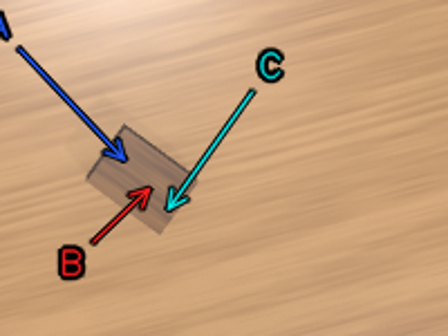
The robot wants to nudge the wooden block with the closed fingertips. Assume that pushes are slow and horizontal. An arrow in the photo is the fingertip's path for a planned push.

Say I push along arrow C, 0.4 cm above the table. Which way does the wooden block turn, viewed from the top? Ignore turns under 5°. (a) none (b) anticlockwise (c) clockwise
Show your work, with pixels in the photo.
The push goes from [252, 91] to [168, 208].
In the photo, it goes mostly down.
The center of mass is at [141, 178].
The push's line passes right of the center of mass.
Pushing down, right of the center of mass, turns it clockwise.
Answer: c
